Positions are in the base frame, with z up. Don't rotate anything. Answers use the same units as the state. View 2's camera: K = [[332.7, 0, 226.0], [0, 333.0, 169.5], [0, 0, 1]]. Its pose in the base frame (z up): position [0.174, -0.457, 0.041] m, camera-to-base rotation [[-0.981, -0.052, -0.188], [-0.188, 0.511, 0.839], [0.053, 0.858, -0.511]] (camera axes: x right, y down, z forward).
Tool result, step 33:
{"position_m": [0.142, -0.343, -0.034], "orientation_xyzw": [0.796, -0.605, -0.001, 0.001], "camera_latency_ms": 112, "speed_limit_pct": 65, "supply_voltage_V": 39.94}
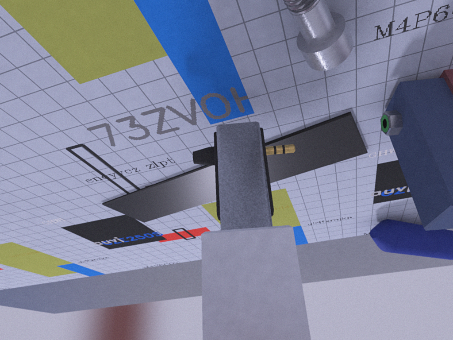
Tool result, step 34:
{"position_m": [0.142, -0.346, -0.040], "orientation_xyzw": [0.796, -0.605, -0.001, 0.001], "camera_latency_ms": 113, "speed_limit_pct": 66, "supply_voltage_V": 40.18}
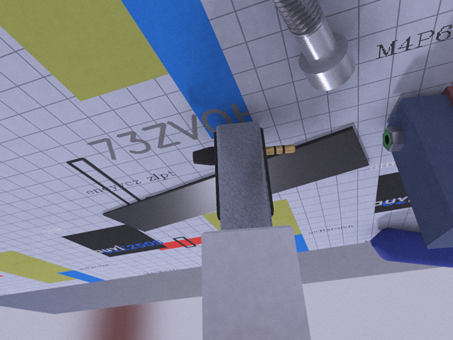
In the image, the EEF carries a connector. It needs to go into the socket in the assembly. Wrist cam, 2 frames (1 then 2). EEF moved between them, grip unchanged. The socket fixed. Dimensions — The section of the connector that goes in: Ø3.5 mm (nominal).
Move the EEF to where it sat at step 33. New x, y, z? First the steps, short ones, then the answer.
Now at [0.142, -0.346, -0.040]
Move by [0.000, 0.003, 0.006]
x: 0.142 + 0.000 = 0.142
y: -0.346 + 0.003 = -0.343
z: -0.040 + 0.006 = -0.034
Answer: [0.142, -0.343, -0.034]
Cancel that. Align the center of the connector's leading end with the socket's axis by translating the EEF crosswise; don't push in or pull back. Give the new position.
[0.142, -0.346, -0.040]
